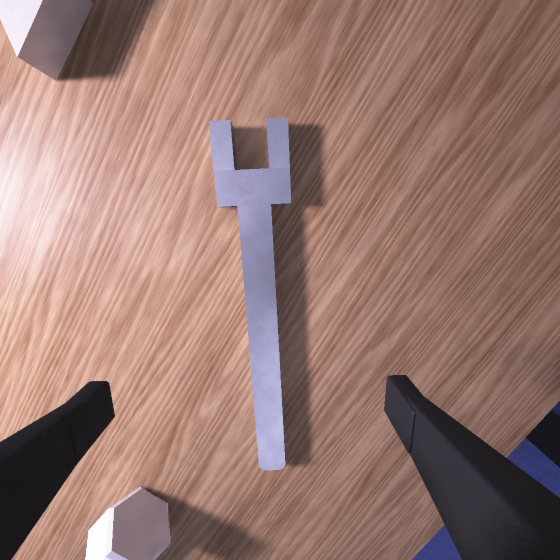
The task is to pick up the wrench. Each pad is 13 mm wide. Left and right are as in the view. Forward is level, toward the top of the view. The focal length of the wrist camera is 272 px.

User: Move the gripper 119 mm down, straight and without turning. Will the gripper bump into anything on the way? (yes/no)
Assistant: no

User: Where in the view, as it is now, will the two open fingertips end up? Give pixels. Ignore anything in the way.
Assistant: [199, 300] and [326, 298]
